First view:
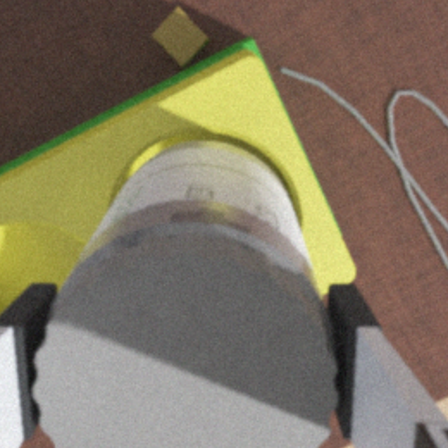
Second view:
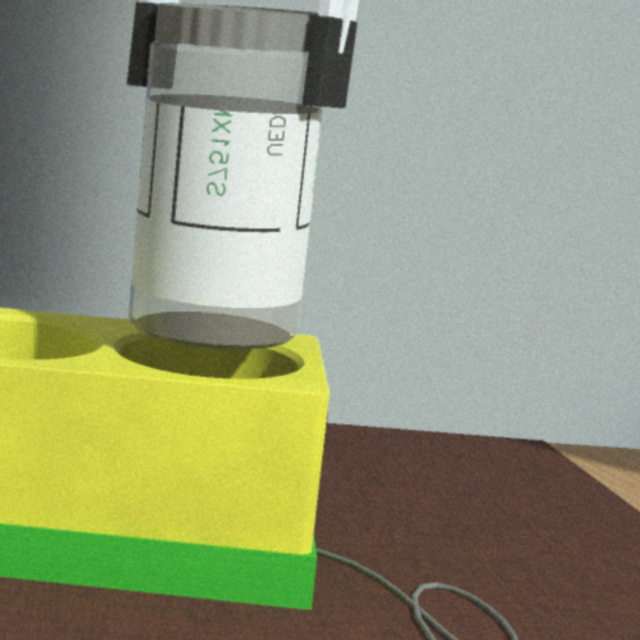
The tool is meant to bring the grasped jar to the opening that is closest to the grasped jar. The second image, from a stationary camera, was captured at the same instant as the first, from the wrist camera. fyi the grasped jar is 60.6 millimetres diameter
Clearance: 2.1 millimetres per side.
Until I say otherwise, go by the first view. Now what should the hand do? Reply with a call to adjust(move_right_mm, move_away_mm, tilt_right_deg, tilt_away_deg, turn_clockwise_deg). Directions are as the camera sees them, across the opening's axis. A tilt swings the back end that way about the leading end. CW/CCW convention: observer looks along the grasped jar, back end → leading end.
adjust(0.1, 0.9, 0, 0, 0)
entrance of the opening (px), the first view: [205, 225]
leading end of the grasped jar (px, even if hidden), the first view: [204, 230]
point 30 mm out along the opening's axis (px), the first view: [202, 252]
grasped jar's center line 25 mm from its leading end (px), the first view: [201, 253]
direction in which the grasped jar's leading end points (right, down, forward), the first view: [0.00, -0.37, 0.93]
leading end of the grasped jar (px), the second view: [211, 329]
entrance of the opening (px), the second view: [208, 353]
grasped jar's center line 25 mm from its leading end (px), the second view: [218, 261]
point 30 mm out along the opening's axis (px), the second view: [216, 271]
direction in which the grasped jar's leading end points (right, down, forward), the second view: [-0.06, 0.96, 0.26]
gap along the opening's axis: 8.7 mm
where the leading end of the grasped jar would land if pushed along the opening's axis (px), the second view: [209, 352]
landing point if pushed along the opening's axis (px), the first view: [205, 223]
